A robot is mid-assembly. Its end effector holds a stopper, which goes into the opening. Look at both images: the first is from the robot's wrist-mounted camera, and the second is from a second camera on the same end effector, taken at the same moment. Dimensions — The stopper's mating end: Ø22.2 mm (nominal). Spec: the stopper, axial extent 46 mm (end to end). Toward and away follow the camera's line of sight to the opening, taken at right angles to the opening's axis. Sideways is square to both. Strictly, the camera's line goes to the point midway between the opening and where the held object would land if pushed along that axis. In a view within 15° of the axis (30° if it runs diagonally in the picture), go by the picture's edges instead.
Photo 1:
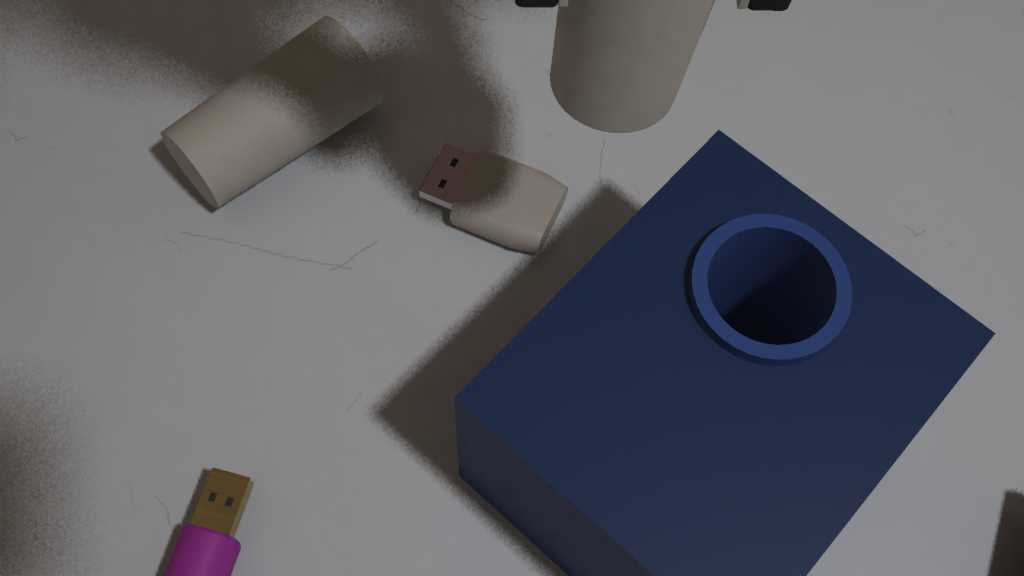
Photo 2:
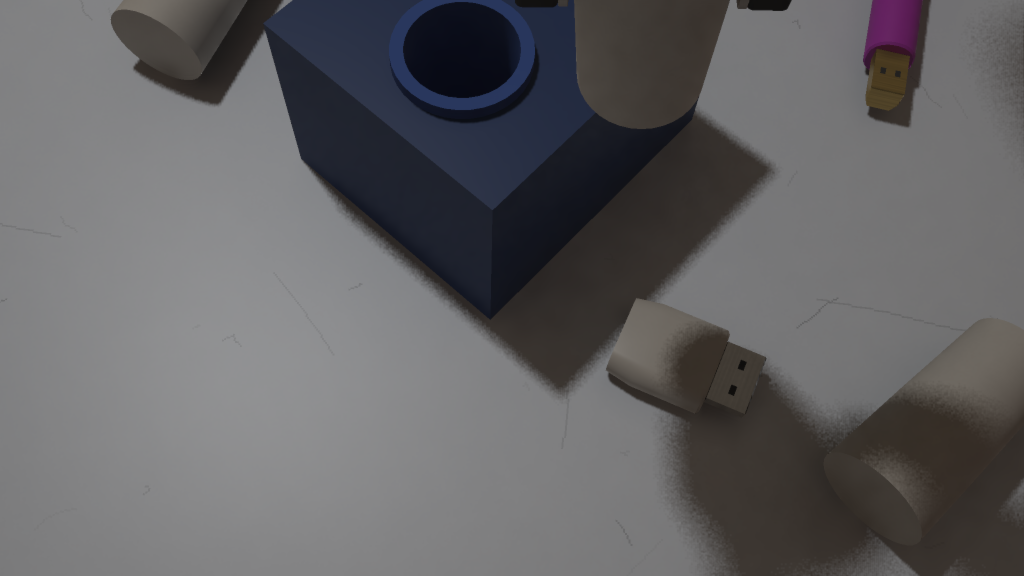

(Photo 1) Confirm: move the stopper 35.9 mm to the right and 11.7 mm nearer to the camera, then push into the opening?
Not yet. Swing the stopper's tail end 5 deg nearer to the camera, pivoting on its leading end. Then make that move, and slide it straight in.
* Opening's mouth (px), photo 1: [772, 284]
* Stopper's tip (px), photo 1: [613, 81]
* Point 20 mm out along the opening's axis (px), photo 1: [802, 231]
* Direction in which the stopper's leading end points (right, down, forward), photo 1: [-0.09, 0.48, 0.87]
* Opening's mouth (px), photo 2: [462, 48]
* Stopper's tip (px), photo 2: [640, 73]
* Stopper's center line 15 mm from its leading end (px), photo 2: [647, 18]
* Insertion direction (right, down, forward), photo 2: [-0.03, 0.42, 0.91]
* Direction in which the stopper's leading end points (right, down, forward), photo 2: [0.04, 0.35, 0.93]
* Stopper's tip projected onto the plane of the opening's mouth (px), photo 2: [621, 157]
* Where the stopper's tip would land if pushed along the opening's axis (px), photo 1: [597, 164]
